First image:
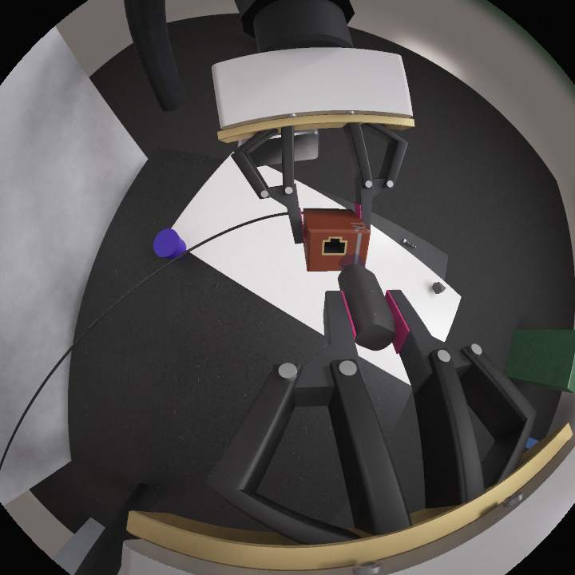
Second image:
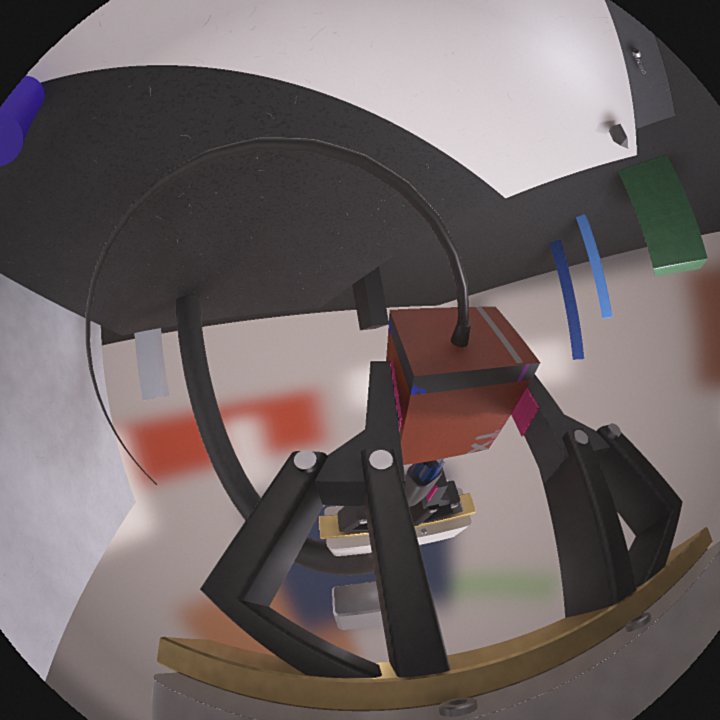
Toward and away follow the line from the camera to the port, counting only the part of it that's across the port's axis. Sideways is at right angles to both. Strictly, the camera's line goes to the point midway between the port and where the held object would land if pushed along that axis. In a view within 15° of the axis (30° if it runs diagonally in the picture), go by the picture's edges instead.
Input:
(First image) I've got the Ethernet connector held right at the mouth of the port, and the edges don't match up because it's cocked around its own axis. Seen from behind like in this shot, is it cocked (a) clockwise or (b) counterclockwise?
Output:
a
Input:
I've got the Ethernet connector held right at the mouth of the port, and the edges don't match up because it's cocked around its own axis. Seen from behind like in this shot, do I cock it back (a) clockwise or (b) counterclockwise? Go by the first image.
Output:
b
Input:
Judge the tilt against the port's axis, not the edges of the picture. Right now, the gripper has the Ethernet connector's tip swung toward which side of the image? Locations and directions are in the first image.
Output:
Right
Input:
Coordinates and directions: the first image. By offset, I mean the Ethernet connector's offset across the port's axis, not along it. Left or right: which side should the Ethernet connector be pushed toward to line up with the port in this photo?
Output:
left
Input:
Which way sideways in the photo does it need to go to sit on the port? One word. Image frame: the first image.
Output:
left
